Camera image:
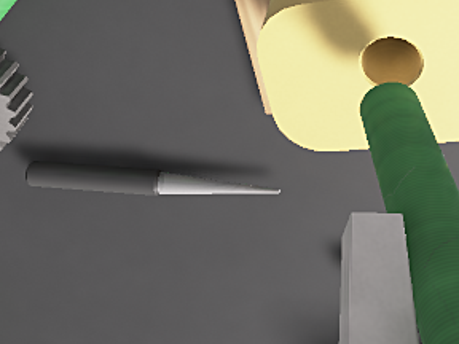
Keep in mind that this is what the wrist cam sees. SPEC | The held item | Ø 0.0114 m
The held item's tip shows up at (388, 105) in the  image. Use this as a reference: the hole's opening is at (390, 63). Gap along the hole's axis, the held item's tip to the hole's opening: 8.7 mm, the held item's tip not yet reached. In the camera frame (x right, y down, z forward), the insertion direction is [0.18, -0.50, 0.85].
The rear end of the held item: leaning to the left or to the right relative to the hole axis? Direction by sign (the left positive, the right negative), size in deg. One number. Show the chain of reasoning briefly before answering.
Leading end at (388, 105)
30 mm back along its center line: (425, 210)
If it were straight, that would be at (390, 216)
The difference has a component of 34.9 px to the right
At about 6.76 px/mm, that's 34.9 / 6.76 = 5.2 mm
Its rear end leans asin(5.2 / 30) = 10° that way, so its leading end points to the left
Final answer: -10
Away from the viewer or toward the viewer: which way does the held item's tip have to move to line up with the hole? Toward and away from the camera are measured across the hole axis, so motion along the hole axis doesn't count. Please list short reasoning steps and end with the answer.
Leading end at (388, 105), hole at (390, 63)
Gap along the axis ≈ 8.7 mm
Pushed straight in, it lands at (388, 81)
Its miss has a component of 17.4 px away from the viewer
Scale that way ≈ 4.24 px/mm
Offset = 17.4 / 4.24 = 4.1 mm
Final answer: toward
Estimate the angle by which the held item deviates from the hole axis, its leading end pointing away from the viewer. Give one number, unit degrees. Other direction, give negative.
2
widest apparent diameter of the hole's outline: 60 px
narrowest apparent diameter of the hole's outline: 50 px
